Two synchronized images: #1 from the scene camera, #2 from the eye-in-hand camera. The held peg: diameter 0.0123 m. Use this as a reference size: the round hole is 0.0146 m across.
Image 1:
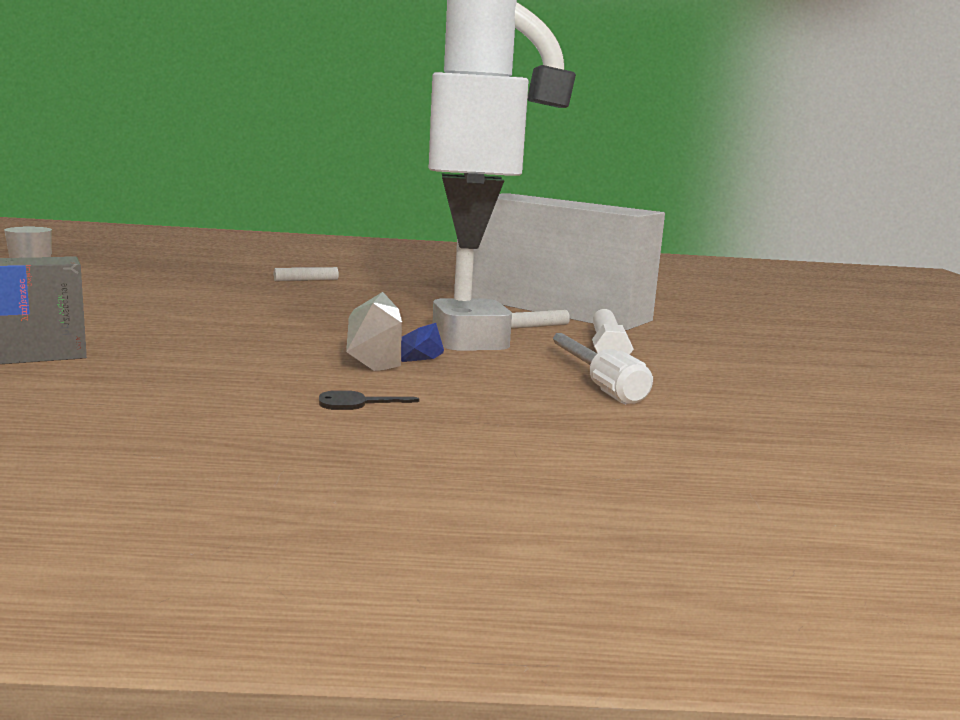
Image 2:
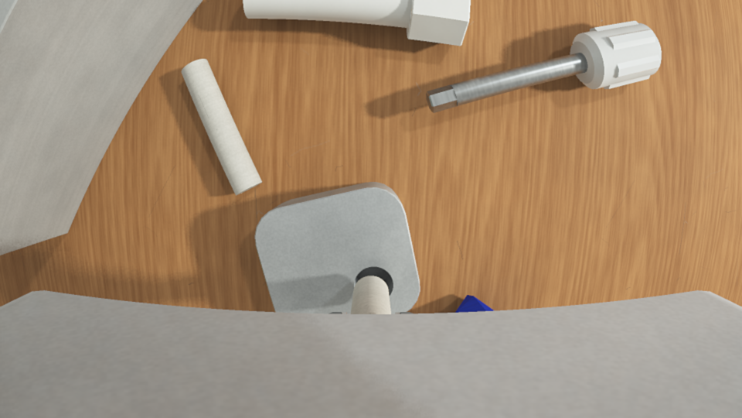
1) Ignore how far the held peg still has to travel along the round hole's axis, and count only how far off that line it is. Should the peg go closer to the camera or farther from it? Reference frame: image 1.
Closer
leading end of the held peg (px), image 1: [462, 298]
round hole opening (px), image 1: [461, 310]
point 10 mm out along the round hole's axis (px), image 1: [462, 296]
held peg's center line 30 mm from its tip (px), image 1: [464, 257]
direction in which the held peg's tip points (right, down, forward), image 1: [-0.06, 0.96, 0.27]
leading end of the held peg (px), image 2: [370, 292]
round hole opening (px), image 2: [373, 285]
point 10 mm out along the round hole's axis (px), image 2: [373, 294]
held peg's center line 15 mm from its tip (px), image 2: [370, 308]
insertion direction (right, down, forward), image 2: [0.00, -0.15, 0.99]
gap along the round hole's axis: 7.9 mm
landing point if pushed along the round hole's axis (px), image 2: [370, 285]
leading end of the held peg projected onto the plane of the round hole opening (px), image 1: [462, 309]
